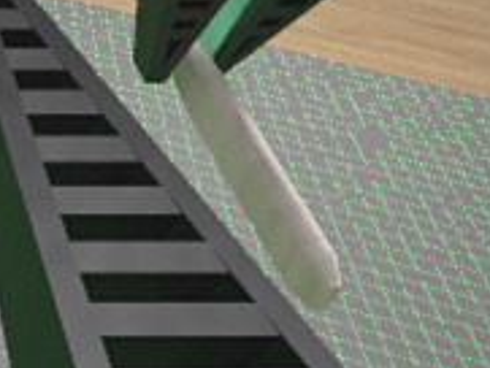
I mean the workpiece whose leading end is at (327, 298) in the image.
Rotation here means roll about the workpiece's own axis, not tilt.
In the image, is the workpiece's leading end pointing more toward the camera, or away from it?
Toward
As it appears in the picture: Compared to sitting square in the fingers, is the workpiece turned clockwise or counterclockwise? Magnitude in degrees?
13° counterclockwise
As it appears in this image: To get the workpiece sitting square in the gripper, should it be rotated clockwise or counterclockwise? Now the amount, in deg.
13° clockwise
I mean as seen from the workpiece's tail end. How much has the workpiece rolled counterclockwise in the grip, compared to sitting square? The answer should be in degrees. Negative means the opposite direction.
-13
